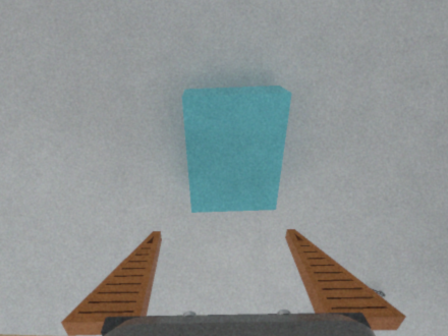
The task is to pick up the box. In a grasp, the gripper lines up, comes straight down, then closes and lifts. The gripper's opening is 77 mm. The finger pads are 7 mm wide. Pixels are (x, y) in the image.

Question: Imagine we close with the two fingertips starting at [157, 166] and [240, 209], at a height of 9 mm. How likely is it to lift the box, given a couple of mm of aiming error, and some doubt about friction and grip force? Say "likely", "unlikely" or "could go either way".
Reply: unlikely
